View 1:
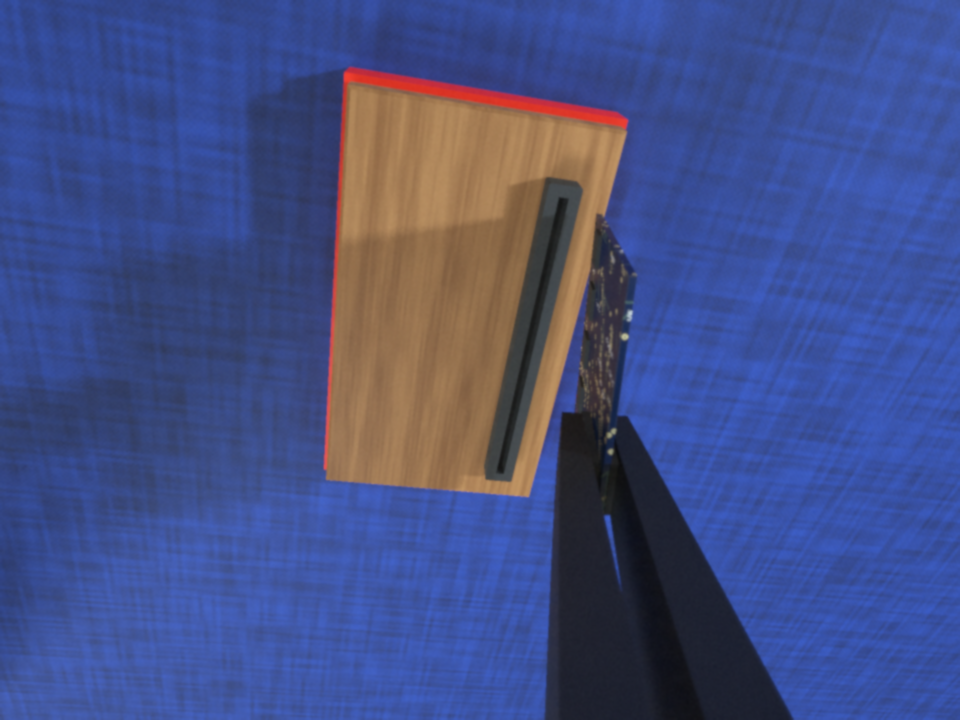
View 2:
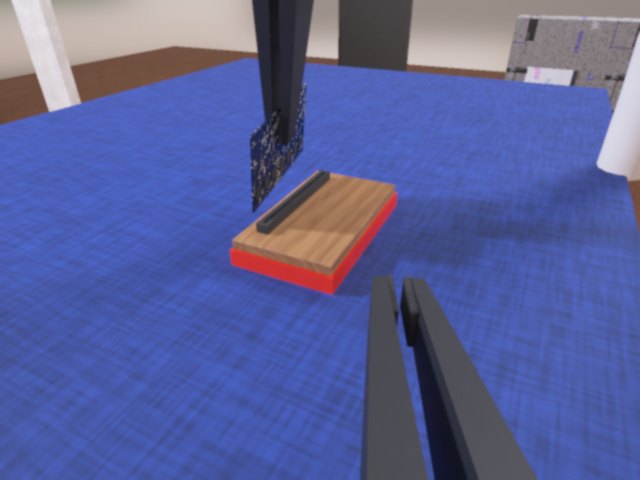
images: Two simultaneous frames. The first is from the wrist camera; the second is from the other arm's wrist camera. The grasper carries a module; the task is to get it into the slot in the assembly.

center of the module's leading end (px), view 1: [580, 376]
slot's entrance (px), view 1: [527, 352]
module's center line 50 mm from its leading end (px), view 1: [597, 469]
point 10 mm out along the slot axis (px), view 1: [532, 369]
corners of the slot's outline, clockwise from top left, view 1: [557, 201], [567, 203], [504, 471], [496, 470]
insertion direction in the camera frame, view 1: [-0.06, -0.51, 0.86]
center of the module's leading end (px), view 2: [280, 178]
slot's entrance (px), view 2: [297, 194]
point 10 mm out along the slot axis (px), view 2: [296, 183]
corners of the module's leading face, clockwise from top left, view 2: [299, 152], [301, 152], [255, 211], [253, 210]
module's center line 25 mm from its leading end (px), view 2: [280, 150]
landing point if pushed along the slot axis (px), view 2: [280, 191]
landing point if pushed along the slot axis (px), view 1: [574, 358]

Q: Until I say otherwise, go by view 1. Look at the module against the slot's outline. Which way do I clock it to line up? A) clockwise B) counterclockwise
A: A

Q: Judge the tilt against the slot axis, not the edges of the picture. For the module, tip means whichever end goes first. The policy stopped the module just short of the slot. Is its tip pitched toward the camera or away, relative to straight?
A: Its tip is pitched away from the camera.

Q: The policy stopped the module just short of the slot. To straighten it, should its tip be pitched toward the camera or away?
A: Its tip should be pitched toward the camera.

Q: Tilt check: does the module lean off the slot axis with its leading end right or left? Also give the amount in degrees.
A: right, 5°

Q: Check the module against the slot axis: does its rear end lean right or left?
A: left

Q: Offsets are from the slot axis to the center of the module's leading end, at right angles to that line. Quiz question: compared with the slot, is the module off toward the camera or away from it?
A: Away from it

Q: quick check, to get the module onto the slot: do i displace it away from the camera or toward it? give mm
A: toward the camera, 7.0 mm

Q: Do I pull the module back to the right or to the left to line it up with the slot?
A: left

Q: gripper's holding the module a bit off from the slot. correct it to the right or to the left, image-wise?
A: to the left

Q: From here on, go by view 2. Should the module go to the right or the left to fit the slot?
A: It should go to the right.

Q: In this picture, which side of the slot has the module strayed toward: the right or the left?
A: It has strayed toward the left.
